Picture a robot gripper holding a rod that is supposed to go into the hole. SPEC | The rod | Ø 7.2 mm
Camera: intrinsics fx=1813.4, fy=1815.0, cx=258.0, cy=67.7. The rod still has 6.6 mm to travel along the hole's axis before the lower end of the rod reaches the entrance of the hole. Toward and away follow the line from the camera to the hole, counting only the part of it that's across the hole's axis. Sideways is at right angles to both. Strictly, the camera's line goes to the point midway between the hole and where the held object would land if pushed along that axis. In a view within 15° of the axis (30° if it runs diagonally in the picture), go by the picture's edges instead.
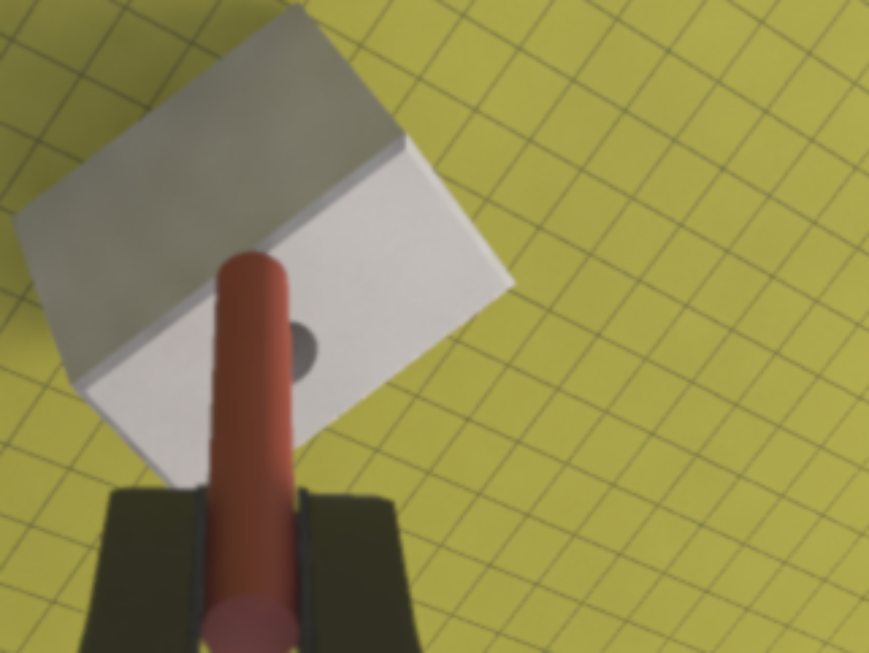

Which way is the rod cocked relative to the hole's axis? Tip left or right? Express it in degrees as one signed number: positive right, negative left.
15.3
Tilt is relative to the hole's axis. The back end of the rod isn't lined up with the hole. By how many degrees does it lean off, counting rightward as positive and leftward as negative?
-15.3°
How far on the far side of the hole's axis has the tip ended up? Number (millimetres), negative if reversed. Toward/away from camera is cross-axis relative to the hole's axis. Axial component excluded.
-14.6
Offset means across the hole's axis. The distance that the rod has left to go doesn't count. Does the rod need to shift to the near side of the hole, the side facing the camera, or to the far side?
far
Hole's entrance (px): [279, 356]
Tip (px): [252, 282]
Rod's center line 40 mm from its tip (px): [250, 559]
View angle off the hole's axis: 37.9°
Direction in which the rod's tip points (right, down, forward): [0.00, -0.43, 0.90]
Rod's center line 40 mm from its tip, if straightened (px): [397, 542]
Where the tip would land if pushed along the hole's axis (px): [233, 249]
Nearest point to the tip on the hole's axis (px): [298, 391]
